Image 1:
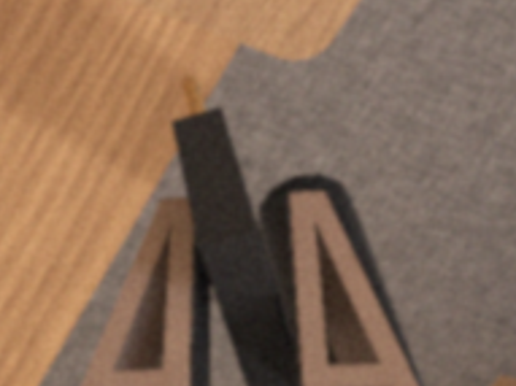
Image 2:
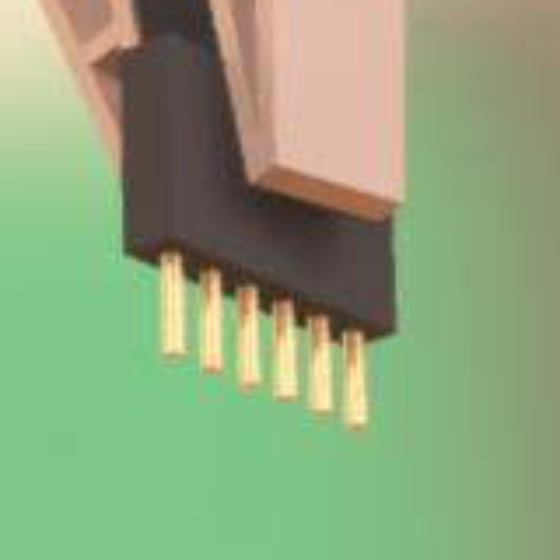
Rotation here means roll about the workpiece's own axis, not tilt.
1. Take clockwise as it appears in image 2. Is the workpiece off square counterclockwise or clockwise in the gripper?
clockwise

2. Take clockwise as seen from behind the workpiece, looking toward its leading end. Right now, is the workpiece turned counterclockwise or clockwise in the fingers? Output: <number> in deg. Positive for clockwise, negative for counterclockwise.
-9
